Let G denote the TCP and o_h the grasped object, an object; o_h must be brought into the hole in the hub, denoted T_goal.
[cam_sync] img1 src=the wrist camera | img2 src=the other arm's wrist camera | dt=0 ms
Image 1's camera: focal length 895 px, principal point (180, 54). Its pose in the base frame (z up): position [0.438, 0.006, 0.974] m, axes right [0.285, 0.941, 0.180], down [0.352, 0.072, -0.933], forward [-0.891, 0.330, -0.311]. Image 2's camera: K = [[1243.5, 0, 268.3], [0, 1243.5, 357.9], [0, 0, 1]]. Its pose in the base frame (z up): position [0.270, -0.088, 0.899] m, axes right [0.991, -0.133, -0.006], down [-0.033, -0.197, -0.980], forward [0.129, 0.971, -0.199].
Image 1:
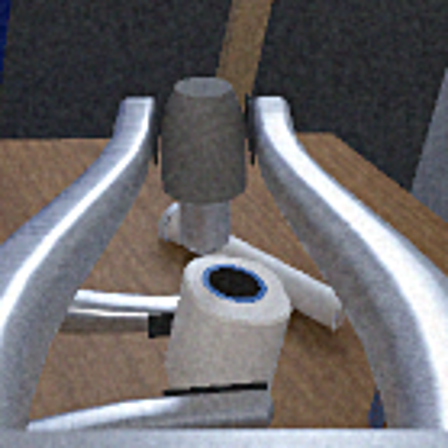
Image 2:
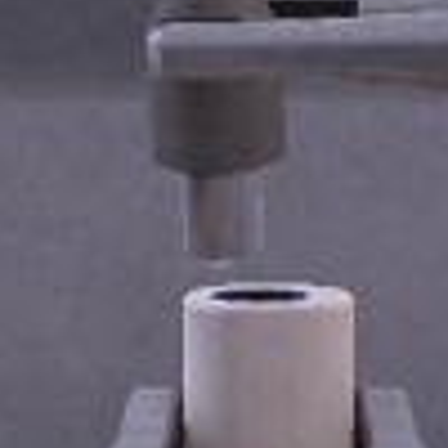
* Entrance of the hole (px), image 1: (234, 282)
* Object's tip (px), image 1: (204, 244)
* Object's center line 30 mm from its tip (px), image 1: (203, 112)
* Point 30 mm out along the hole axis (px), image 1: (264, 154)
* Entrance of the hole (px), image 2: (259, 295)
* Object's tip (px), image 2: (225, 258)
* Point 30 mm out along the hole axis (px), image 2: (259, 74)
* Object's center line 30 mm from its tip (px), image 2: (212, 27)
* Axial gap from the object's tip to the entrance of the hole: 5.9 mm
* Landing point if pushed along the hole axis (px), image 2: (225, 303)
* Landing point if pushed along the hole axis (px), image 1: (199, 268)
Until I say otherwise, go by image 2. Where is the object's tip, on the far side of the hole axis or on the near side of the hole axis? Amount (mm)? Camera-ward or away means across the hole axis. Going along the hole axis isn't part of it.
Near side, 6.7 mm
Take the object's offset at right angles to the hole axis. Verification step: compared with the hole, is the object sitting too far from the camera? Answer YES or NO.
NO
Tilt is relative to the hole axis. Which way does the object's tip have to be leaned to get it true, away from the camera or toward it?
Toward
